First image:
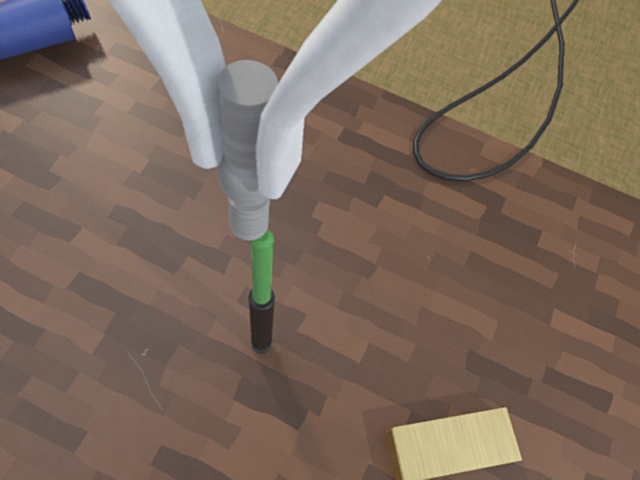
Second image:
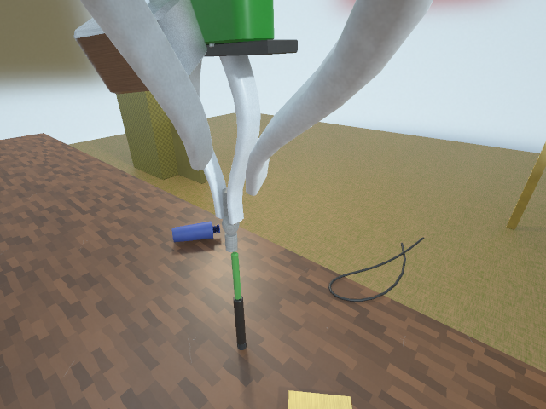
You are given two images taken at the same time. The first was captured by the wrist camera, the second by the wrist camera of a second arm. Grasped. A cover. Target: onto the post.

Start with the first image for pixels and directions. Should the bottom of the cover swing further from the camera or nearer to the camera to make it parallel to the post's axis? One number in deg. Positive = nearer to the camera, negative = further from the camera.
-3
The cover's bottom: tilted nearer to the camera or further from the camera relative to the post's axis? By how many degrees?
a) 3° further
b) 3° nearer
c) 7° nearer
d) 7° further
b
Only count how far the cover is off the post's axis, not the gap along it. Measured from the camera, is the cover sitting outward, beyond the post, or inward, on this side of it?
Outward
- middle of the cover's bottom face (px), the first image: (248, 223)
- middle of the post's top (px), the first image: (262, 235)
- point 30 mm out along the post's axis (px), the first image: (262, 180)
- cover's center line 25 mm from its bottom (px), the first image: (248, 171)
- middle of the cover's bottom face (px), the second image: (231, 249)
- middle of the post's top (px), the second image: (234, 252)
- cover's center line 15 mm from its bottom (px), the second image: (231, 233)
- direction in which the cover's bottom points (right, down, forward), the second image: [-0.02, 0.90, 0.44]
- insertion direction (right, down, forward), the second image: [0.01, 0.88, 0.48]
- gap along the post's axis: 1.5 mm
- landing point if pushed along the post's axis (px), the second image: (231, 250)
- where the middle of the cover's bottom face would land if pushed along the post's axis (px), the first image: (249, 226)
